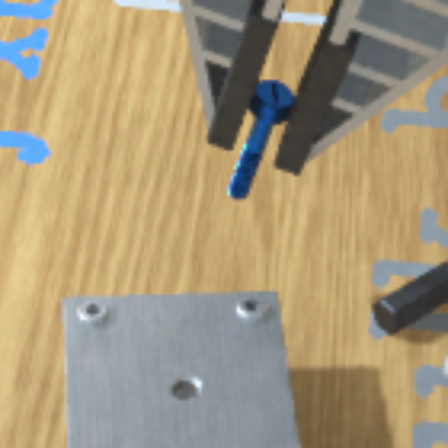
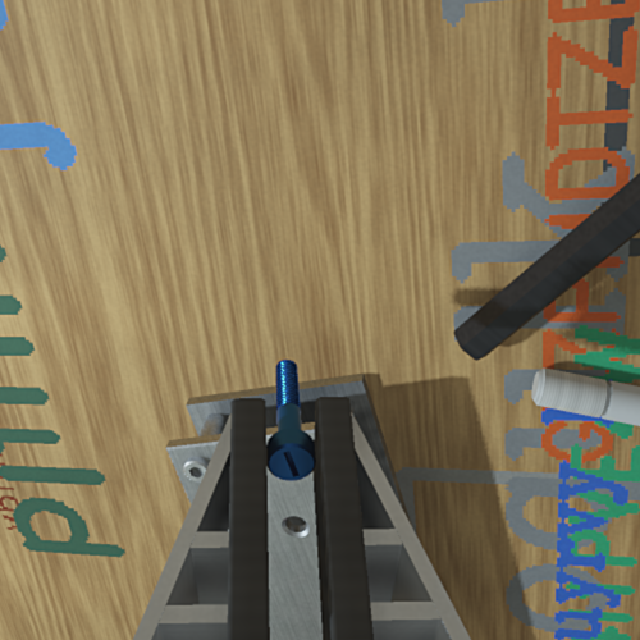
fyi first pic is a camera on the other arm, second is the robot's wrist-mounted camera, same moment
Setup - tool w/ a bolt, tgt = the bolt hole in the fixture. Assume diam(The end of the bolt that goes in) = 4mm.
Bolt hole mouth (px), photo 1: [185, 387]
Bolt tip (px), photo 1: [237, 193]
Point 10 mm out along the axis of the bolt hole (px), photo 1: [187, 348]
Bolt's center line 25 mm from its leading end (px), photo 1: [274, 93]
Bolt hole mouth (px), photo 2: [295, 526]
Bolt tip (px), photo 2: [286, 367]
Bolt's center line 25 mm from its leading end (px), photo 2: [291, 463]
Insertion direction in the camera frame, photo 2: [0.21, -0.47, 0.85]
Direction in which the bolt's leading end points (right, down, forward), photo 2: [0.00, -0.49, 0.87]
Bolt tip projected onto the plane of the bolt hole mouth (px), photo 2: [293, 347]
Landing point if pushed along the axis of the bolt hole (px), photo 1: [235, 219]
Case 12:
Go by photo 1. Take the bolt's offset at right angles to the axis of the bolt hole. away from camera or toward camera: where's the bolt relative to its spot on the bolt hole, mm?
away from camera, 43.9 mm
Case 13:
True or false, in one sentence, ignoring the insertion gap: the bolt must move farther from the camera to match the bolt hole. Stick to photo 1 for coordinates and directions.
False, it must not move farther from the camera.
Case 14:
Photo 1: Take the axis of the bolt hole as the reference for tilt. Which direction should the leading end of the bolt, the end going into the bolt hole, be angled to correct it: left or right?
right
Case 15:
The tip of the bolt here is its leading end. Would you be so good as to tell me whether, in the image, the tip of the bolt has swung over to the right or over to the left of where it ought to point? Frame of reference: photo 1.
It has swung 12° over to the left.
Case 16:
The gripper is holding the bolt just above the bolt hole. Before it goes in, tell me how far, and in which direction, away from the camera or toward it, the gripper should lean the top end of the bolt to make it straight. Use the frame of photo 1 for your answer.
3 degrees, away from the camera
